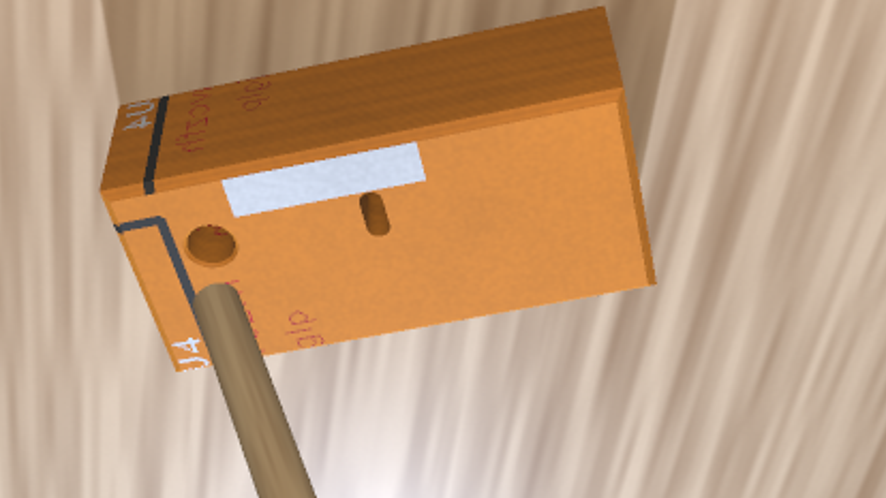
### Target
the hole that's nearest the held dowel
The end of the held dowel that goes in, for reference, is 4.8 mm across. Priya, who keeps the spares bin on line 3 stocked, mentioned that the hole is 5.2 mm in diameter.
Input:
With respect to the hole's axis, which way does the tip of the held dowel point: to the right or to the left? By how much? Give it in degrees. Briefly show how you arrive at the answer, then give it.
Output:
Tip at (216, 301)
20 mm back along its center line: (265, 437)
If it were straight, that would be at (199, 442)
The difference has a component of 65.5 px to the right
At about 11.02 px/mm, that's 65.5 / 11.02 = 5.9 mm
Its tail end leans asin(5.9 / 20) = 17° that way, so its tip points to the left
So: Left, 17 deg
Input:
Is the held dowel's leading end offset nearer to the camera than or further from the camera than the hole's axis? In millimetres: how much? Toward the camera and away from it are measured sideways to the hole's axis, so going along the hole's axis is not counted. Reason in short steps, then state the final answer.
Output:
Tip at (216, 301), hole at (210, 246)
Gap along the axis ≈ 11.9 mm
Pushed straight in, it lands at (224, 230)
Its miss has a component of 17.8 px nearer to the camera
Scale that way ≈ 7.37 px/mm
Offset = 17.8 / 7.37 = 2.4 mm
So: Nearer, 2.4 mm
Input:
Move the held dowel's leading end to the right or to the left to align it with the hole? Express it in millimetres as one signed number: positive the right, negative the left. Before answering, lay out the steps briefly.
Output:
Tip at (216, 301), hole at (210, 246)
Gap along the axis ≈ 11.9 mm
Pushed straight in, it lands at (224, 230)
Its miss has a component of 12.0 px to the right
Scale that way ≈ 9.39 px/mm
Offset = 12.0 / 9.39 = 1.3 mm
So: -1.3
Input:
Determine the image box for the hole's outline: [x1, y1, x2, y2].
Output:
[186, 227, 234, 265]
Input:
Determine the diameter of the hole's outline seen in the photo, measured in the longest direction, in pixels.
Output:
49 px
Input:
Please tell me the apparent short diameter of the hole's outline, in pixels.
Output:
38 px
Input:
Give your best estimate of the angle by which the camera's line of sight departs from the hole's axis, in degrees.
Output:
38 deg
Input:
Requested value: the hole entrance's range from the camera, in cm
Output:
17.1 cm
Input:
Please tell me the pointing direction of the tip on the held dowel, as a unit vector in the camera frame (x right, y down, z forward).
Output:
[-0.31, -0.60, 0.74]
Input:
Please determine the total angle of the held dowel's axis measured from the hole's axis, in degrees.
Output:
17 deg
